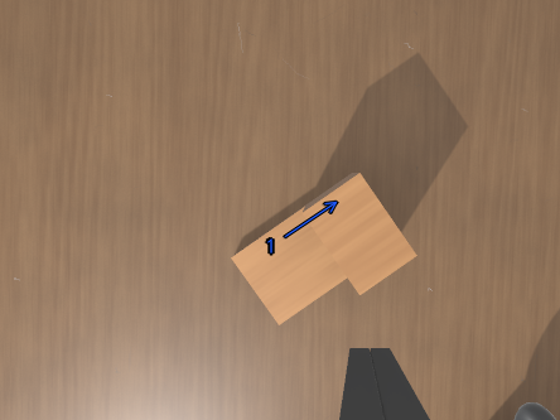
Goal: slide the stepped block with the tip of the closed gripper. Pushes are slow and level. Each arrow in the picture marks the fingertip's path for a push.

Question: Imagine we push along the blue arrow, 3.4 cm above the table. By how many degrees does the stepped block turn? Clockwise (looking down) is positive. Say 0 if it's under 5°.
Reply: 27
